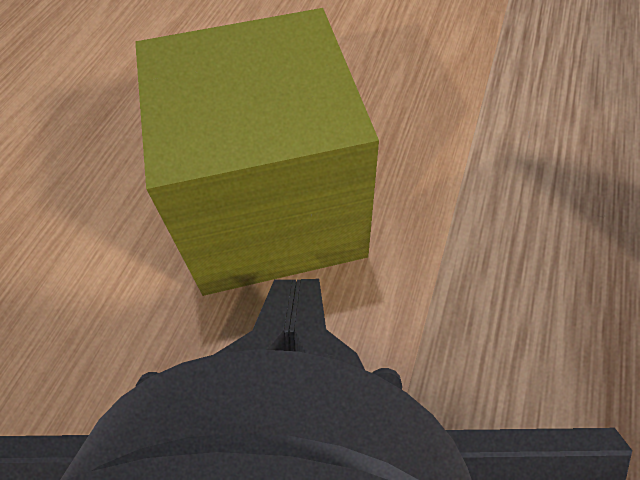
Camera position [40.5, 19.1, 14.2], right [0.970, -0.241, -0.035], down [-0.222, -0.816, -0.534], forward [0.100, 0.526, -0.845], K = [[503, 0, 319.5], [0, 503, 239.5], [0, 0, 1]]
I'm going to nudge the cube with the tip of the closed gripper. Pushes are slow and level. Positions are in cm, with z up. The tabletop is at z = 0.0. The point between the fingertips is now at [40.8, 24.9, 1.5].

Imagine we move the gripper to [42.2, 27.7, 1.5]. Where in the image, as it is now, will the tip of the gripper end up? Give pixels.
[322, 221]

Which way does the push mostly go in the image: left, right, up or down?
up

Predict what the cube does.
It slides, and turns counterclockwise by about 15° (seen from above).

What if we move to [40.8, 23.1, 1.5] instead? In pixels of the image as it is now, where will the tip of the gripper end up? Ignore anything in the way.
[312, 374]

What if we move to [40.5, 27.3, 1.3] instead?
[269, 247]
